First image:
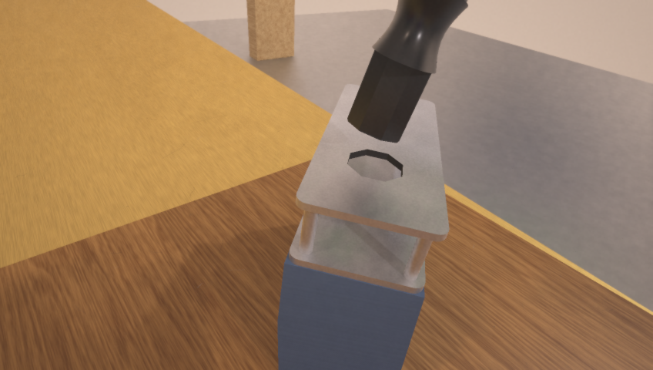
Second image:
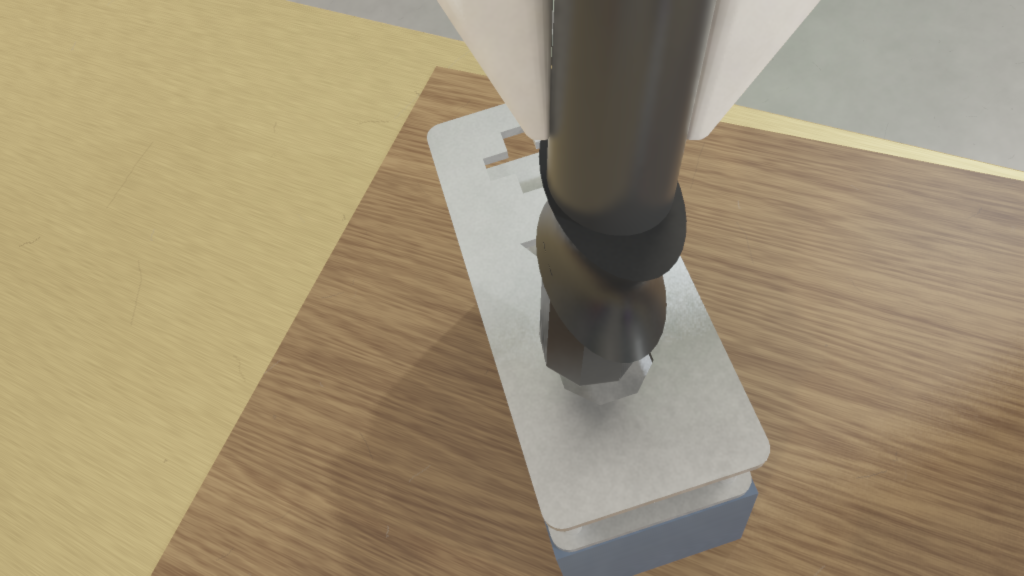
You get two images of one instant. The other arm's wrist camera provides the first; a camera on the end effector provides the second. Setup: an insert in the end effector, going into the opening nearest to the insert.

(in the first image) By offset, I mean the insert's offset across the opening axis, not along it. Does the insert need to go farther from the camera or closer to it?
Farther from the camera, by 3.1 mm.
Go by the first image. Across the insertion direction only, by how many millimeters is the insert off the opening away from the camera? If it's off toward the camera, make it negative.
-3.1 mm
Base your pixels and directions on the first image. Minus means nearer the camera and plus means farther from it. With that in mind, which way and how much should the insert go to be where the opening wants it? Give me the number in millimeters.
+3.1 mm
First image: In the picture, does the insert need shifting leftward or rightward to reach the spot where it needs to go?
It needs shifting rightward.
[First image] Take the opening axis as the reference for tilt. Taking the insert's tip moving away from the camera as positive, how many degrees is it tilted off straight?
-10.7°
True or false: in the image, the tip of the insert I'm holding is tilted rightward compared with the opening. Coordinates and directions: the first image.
False
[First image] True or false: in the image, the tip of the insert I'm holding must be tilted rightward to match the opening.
True
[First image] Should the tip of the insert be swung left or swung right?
It should be swung right.
